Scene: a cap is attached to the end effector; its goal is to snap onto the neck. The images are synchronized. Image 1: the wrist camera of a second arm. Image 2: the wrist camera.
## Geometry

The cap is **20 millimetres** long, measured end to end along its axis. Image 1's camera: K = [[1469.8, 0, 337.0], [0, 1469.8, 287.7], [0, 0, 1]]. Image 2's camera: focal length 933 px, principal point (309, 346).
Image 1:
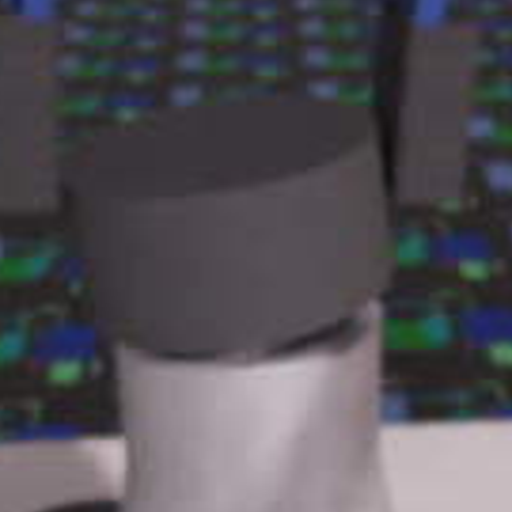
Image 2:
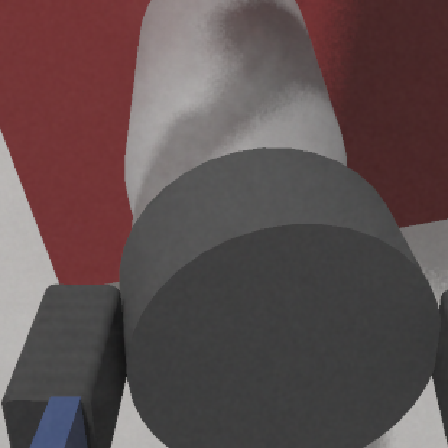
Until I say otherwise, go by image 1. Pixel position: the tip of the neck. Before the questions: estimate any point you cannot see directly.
(247, 310)

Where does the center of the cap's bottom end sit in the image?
(238, 285)

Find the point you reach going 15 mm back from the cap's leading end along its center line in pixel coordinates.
(221, 176)

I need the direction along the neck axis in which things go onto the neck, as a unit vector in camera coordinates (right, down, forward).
[0.02, 0.92, 0.40]

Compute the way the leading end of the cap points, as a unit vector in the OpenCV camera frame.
[0.12, 0.91, 0.39]

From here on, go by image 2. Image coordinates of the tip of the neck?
(248, 283)

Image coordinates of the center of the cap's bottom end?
(262, 276)

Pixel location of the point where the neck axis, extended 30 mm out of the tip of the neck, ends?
(261, 412)

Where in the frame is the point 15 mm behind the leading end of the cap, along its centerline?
(282, 340)

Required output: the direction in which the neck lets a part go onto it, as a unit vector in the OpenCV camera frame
[-0.11, -0.59, 0.80]

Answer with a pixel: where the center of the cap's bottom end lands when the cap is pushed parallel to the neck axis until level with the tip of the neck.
(260, 255)

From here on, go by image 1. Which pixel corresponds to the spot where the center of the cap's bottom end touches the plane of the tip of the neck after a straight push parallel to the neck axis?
(240, 326)

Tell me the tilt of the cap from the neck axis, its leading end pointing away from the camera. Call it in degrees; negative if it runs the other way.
-1

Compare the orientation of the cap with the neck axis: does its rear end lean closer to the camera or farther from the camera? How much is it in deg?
farther, 1 degree

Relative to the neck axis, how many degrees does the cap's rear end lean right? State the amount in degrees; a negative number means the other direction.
-6

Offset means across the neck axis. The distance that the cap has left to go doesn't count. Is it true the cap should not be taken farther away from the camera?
No

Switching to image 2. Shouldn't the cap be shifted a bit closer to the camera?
No

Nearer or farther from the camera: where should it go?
farther
